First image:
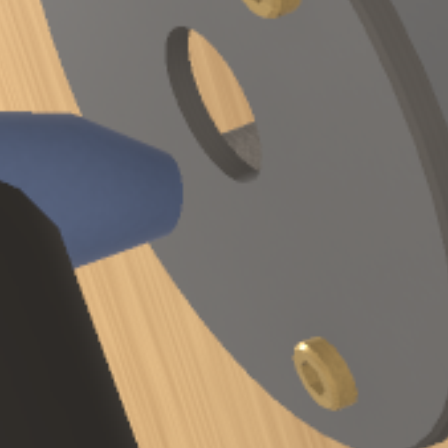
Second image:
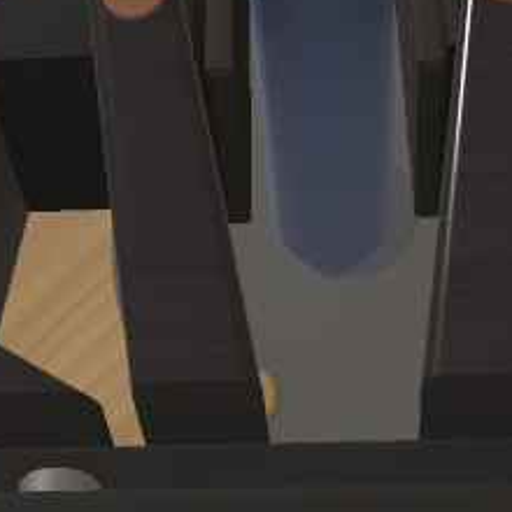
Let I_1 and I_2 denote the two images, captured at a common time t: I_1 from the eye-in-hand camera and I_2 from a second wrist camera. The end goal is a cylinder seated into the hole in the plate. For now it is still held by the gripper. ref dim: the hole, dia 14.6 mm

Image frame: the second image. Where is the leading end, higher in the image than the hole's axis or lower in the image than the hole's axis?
lower
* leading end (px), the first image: (160, 194)
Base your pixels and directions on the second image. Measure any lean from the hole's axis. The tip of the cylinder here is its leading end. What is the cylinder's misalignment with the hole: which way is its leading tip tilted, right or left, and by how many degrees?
Left, 20 degrees
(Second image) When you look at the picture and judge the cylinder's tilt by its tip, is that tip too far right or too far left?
The tip is too far left.
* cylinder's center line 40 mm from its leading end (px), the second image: (323, 32)
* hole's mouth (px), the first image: (211, 104)
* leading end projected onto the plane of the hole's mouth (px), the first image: (252, 159)
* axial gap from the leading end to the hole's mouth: 7.8 mm
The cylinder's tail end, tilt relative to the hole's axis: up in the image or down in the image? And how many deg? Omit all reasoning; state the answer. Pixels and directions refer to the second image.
up, 13°
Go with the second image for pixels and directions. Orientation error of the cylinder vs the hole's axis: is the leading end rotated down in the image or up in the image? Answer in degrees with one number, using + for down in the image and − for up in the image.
+13
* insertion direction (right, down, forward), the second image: [0.44, 0.45, 0.78]
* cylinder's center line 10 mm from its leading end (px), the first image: (41, 191)
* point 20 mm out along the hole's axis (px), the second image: (295, 164)
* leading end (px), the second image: (334, 249)
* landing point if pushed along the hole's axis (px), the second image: (359, 266)
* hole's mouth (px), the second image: (360, 216)
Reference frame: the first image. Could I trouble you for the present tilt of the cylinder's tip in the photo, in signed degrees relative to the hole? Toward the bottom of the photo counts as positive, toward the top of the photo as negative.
+22°
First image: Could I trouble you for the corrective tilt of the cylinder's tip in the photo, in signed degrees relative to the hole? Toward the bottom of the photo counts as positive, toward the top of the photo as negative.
-22°
